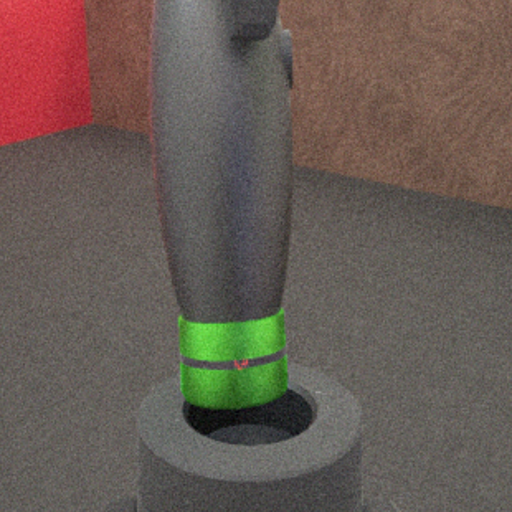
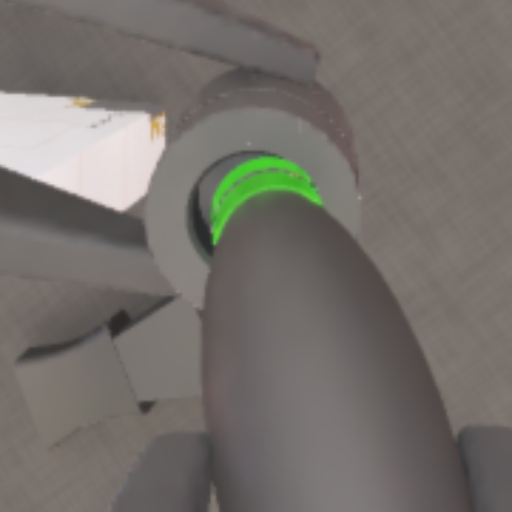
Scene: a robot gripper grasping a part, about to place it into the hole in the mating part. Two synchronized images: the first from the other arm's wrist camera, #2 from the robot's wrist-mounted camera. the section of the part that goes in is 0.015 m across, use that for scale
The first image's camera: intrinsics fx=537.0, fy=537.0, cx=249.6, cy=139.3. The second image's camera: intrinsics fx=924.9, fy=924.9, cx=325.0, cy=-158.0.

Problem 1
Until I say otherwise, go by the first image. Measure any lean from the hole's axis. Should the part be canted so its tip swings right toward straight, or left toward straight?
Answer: Left
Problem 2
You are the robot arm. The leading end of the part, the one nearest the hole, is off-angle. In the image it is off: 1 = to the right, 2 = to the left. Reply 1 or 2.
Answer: 1
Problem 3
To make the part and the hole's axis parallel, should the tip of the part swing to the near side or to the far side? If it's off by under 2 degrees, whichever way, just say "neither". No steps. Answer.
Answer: Far side
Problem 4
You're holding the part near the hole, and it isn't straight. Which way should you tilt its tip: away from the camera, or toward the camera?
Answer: away
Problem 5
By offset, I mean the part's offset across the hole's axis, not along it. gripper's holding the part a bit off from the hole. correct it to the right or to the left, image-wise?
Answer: to the right
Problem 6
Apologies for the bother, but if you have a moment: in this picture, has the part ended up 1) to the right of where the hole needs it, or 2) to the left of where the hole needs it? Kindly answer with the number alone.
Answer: 2
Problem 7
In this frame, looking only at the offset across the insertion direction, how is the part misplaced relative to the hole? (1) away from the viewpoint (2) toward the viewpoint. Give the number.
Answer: 1
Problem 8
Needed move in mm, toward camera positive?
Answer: 1.3 mm
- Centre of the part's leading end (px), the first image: (235, 390)
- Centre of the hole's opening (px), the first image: (250, 405)
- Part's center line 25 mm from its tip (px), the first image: (226, 211)
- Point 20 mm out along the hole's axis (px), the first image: (250, 261)
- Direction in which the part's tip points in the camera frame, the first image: [0.06, 0.99, -0.14]
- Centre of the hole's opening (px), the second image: (252, 216)
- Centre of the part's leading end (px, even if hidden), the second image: (265, 209)
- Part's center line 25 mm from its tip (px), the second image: (291, 301)
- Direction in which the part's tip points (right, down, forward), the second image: [-0.18, -0.02, 0.98]
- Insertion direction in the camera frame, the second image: [0.00, -0.02, 1.00]
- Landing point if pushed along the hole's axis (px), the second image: (265, 205)
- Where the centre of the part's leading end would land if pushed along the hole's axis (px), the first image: (235, 400)
